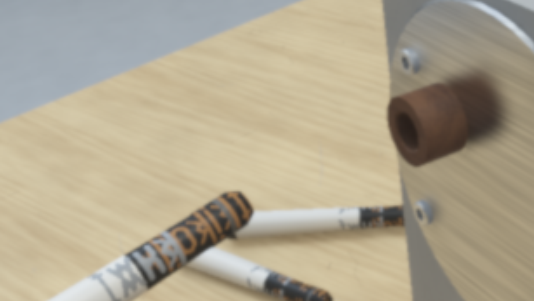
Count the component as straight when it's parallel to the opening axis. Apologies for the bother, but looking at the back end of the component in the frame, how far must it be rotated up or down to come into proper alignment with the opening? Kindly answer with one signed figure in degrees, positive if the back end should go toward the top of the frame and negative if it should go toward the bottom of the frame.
+12°
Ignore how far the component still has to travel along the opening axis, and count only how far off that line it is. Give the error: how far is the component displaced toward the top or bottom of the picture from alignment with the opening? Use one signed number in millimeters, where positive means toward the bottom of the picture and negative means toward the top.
+2.5 mm
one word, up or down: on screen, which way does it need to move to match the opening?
up
